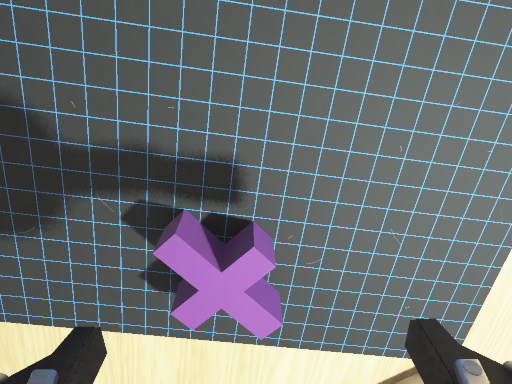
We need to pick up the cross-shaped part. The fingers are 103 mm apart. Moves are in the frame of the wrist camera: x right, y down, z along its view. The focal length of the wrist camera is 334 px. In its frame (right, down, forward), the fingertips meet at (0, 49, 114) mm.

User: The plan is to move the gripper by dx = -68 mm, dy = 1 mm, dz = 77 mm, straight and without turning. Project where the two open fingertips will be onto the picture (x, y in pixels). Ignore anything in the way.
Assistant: (46, 281) and (227, 277)

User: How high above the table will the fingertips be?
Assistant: 6 mm

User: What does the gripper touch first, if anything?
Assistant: The cross-shaped part
